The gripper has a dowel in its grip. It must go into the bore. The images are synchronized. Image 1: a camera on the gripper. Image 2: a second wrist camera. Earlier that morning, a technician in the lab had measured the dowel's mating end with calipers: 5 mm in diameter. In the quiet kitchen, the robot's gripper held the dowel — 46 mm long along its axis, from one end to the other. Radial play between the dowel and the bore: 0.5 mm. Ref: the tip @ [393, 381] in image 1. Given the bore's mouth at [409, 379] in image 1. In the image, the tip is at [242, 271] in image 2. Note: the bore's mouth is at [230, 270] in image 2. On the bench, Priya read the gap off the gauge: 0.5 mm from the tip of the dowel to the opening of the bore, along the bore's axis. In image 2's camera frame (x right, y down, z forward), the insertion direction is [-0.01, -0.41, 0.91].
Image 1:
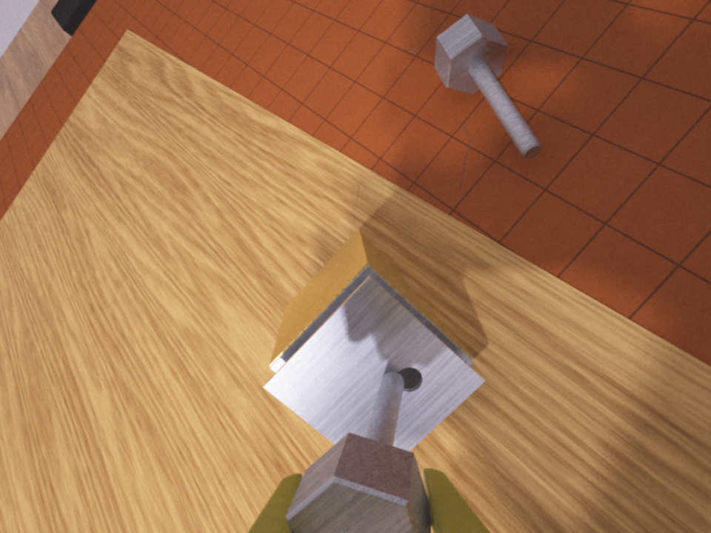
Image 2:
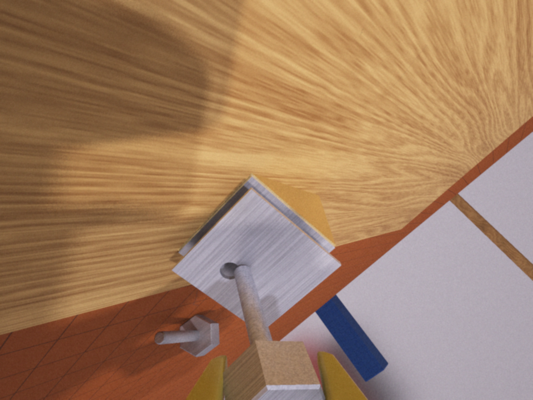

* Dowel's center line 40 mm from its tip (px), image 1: [363, 509]
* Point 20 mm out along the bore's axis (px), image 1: [422, 430]
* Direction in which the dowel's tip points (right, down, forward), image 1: [0.19, -0.23, 0.95]
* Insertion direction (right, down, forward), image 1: [0.00, -0.24, 0.97]
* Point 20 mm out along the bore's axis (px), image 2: [224, 319]
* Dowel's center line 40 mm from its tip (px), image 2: [274, 391]
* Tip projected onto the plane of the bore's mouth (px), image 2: [242, 270]
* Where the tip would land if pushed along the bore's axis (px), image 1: [392, 380]

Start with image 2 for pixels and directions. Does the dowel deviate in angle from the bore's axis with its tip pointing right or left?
Left

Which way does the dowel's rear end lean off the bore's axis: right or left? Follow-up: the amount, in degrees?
Right, 11°

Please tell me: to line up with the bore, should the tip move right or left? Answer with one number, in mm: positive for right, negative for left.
-4

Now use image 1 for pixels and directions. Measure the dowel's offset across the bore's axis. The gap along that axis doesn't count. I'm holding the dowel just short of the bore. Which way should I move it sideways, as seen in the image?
Right.

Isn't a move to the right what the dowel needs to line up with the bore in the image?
Yes
